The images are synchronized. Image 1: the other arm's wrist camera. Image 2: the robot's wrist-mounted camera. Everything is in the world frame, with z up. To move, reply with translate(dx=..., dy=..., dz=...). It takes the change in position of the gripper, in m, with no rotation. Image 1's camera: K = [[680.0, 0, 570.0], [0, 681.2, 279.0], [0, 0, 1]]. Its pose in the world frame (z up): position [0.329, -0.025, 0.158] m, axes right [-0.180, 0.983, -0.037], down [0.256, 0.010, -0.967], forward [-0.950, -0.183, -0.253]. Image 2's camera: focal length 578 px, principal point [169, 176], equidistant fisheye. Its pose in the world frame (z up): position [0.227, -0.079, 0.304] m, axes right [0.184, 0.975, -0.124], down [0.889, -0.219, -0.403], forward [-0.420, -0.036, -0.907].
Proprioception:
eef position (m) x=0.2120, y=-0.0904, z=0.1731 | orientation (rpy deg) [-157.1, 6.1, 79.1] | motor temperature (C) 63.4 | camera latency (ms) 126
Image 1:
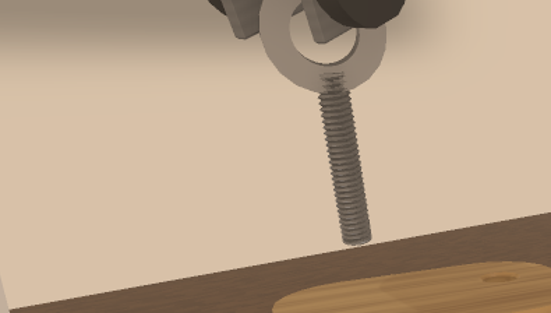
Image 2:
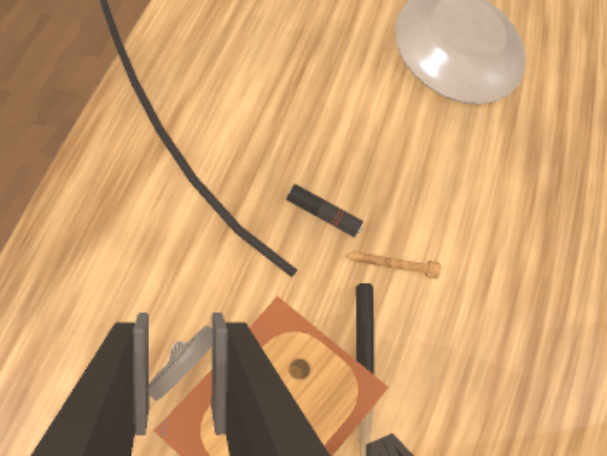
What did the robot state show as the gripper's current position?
x=0.2120, y=-0.0904, z=0.1731

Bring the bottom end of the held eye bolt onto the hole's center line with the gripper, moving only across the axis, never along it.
translate(dx=0.0131, dy=0.0335, dz=0.0000)
